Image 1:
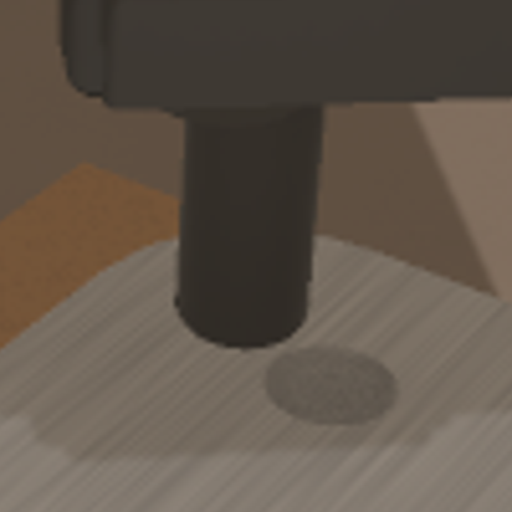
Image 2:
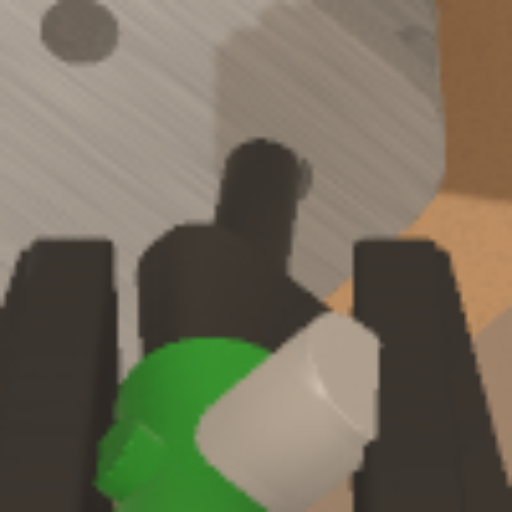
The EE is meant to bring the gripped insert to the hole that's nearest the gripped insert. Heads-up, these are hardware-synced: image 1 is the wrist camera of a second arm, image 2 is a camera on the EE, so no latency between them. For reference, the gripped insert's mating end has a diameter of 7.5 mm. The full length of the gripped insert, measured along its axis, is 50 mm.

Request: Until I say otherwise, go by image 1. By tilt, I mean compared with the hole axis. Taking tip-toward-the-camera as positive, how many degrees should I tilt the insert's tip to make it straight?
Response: 3 degrees
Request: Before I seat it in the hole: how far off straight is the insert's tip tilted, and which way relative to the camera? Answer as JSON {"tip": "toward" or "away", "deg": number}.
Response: {"tip": "away", "deg": 3}
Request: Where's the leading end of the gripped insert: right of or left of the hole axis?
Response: Left
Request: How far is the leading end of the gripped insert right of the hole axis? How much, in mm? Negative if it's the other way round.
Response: -5.3
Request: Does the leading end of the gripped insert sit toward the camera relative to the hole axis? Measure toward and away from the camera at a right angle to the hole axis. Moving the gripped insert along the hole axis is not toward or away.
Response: Yes
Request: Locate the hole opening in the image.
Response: (330, 384)
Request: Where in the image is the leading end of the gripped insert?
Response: (241, 309)
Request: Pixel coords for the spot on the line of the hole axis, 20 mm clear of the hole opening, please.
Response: (354, 80)
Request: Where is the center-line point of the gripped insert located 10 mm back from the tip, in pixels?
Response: (251, 161)
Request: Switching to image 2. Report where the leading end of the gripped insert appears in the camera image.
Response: (263, 169)
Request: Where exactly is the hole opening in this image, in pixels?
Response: (274, 177)
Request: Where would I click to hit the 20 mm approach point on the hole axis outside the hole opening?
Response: (265, 322)
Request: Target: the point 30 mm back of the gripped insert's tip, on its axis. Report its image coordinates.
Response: (222, 408)
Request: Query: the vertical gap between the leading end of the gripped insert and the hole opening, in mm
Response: 6.0 mm
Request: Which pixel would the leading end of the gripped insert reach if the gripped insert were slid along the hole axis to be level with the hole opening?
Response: (266, 130)
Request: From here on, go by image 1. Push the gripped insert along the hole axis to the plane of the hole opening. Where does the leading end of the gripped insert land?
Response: (235, 398)
